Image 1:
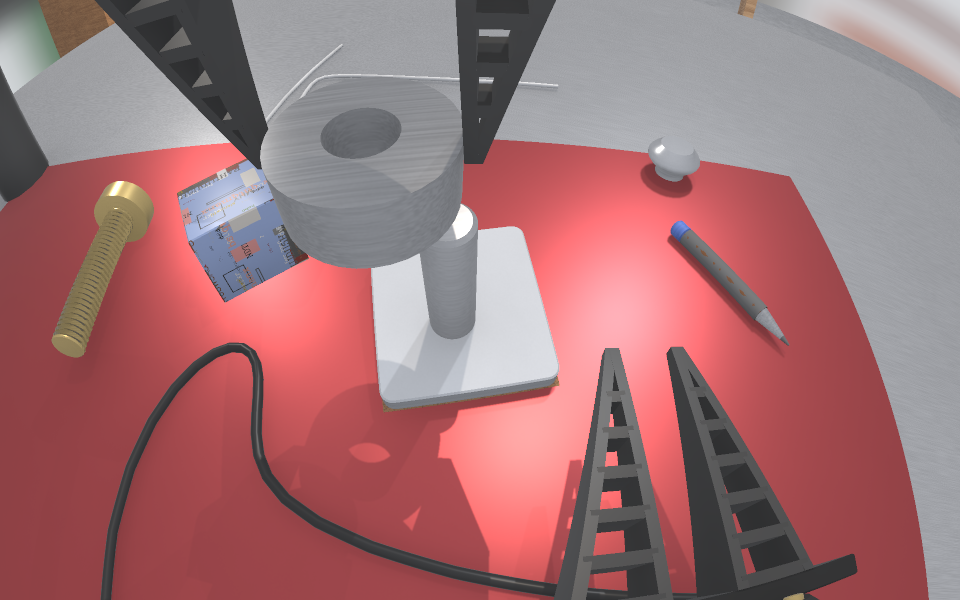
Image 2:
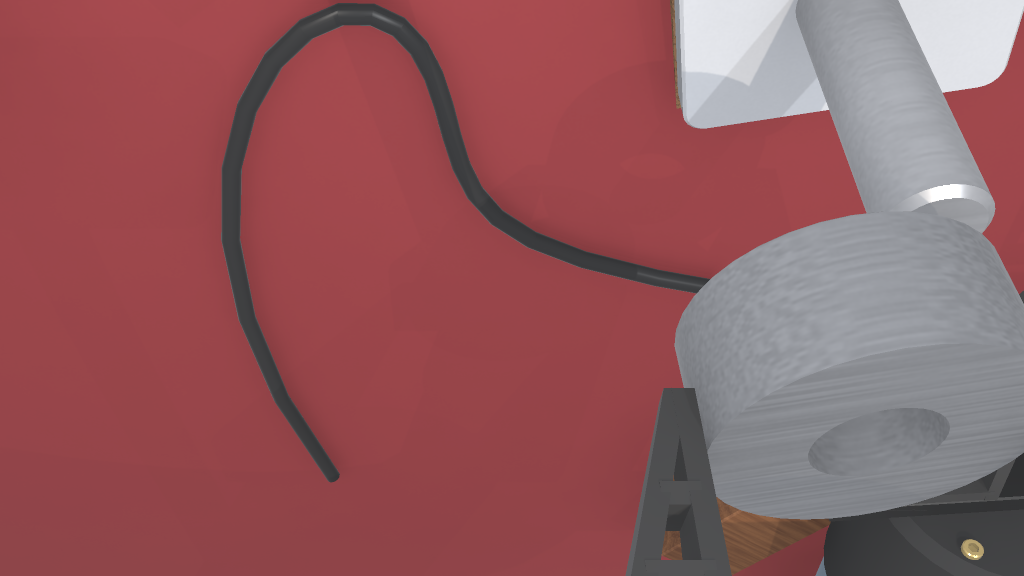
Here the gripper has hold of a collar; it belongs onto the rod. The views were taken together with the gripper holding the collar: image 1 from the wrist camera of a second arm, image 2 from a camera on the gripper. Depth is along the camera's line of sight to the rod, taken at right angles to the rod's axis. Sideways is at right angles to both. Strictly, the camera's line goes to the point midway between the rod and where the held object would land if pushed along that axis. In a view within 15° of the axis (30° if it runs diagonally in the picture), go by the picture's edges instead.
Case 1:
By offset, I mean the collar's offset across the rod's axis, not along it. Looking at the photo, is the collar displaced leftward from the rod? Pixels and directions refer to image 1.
Yes
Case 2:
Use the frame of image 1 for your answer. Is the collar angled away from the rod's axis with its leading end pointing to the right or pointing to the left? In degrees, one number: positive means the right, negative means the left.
-2
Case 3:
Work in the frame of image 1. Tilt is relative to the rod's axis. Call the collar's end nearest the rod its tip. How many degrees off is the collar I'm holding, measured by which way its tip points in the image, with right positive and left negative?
-2°
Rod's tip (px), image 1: (446, 220)
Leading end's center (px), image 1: (370, 194)
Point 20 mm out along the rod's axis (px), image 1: (444, 170)
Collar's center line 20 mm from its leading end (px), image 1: (361, 135)
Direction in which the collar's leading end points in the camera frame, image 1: [-0.06, 0.51, 0.86]
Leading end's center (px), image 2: (833, 318)
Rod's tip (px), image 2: (937, 230)
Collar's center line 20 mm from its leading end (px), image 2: (875, 435)
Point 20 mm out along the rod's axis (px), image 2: (981, 334)
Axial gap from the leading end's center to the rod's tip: 14.2 mm
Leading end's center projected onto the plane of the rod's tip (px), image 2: (811, 246)
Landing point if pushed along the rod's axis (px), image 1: (378, 228)
